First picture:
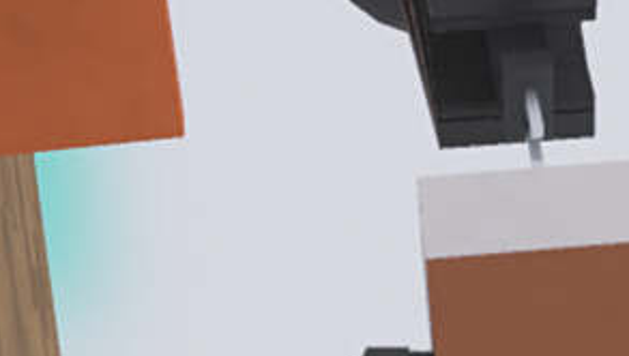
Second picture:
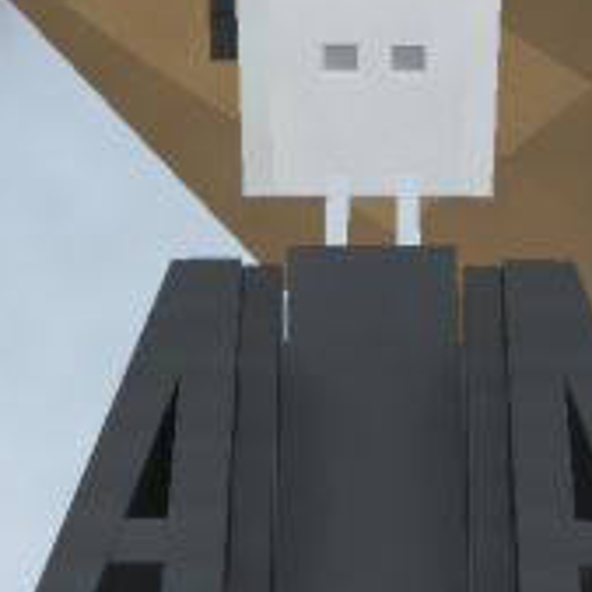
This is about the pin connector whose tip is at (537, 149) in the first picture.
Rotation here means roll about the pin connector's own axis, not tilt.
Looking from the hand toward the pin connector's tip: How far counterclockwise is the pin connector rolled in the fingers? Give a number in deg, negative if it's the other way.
0

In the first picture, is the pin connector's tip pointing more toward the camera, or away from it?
toward
